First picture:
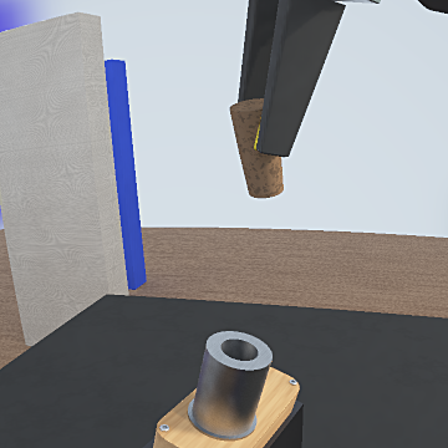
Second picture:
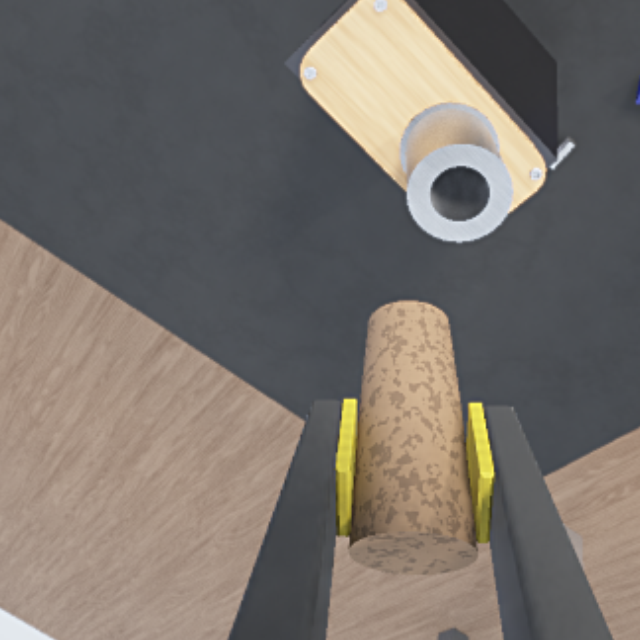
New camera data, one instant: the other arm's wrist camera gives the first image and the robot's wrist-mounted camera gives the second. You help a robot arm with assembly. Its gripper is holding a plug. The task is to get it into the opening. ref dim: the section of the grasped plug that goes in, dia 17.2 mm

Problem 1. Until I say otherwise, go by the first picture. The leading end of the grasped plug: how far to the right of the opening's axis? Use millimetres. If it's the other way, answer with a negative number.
-5.0
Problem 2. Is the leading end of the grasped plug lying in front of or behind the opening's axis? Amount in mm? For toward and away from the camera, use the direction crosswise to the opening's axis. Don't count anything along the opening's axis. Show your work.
The first picture: leading end at (266, 190), opening at (239, 349)
The second picture: leading end at (408, 325), opening at (459, 194)
Let g be the gap along the axis, d the offset away from the first picture's camera, and s the offset to the right in the first picture
s ≈ -5.0 mm
In the first picture it looks 67.3 mm out along the axis: 0.85 g + 0.53 d + 0.01 s = 67.3
In the second picture it looks 21.5 mm out along the axis: 0.39 g - 0.6 d - 0.69 s = 21.5
Solving: g = 69.7 mm, d = 15.2 mm
So: 15.2 mm behind
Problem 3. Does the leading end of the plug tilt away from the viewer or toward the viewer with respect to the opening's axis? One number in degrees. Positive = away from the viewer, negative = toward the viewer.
10
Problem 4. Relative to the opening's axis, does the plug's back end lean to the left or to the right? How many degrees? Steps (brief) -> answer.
Leading end at (266, 190)
30 mm back along its center line: (255, 123)
If it were straight, that would be at (281, 122)
The difference has a component of 24.9 px to the left
At about 2.5 px/mm, that's 24.9 / 2.5 = 10.0 mm
Its back end leans asin(10.0 / 30) = 19° that way, so its leading end points to the right
So: 19° left
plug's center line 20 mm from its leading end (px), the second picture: (410, 430)
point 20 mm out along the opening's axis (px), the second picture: (466, 223)
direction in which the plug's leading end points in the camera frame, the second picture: [0.04, -0.67, 0.75]
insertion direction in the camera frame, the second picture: [0.05, -0.34, 0.94]
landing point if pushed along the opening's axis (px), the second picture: (404, 186)
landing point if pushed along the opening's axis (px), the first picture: (233, 330)
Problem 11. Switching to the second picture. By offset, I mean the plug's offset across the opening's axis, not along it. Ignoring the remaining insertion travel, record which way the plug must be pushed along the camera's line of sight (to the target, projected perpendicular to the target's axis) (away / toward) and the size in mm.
Away, 4.7 mm
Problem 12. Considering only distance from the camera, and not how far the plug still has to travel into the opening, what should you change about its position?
Move it farther from the camera
